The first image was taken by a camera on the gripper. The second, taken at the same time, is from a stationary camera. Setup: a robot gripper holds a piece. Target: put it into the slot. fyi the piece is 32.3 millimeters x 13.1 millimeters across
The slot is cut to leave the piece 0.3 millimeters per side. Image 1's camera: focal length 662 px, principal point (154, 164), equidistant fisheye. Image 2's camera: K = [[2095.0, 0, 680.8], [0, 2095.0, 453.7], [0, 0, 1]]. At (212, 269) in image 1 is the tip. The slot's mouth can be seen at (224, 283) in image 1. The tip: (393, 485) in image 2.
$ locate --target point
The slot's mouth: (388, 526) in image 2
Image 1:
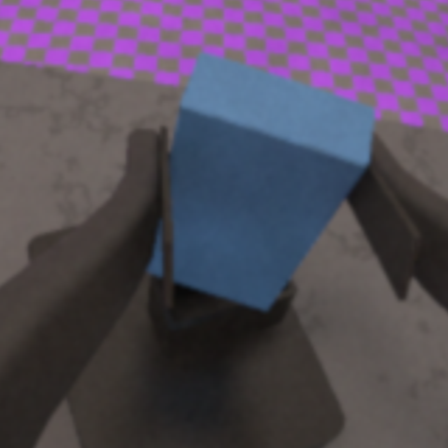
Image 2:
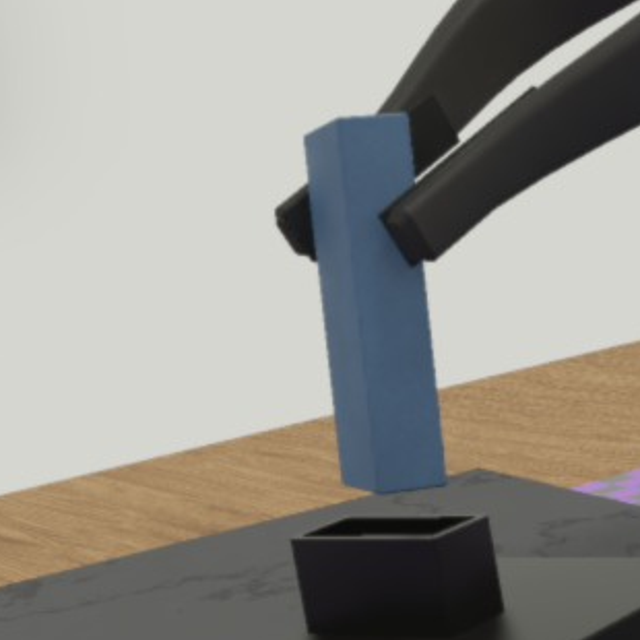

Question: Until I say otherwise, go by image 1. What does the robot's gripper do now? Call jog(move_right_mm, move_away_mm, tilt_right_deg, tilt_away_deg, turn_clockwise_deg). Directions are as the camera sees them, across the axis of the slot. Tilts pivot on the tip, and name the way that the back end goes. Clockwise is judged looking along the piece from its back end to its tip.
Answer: jog(3.9, 1.4, -4, 5, -36)

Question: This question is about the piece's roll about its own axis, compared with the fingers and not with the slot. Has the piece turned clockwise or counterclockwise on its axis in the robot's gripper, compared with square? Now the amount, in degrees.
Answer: Clockwise, 18°

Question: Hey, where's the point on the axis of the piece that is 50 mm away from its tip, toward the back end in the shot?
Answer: (259, 161)

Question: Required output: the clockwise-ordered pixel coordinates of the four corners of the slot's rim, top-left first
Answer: (156, 278), (270, 246), (291, 288), (174, 324)

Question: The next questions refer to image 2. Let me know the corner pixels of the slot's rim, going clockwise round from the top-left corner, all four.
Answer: (299, 536), (347, 517), (478, 516), (432, 536)

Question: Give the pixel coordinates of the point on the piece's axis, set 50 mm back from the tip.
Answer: (363, 217)

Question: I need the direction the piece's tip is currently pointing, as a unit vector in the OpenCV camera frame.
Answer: [0.10, 0.99, 0.08]

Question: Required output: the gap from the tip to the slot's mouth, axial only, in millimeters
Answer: 8.2 mm

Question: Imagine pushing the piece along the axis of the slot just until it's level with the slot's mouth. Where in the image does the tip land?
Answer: (400, 527)

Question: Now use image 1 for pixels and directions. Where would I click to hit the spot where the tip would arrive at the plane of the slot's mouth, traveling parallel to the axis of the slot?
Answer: (208, 284)

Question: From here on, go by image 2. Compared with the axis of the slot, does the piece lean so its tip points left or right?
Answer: Left

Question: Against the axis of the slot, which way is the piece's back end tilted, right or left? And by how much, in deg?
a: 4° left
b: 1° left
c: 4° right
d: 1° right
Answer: c
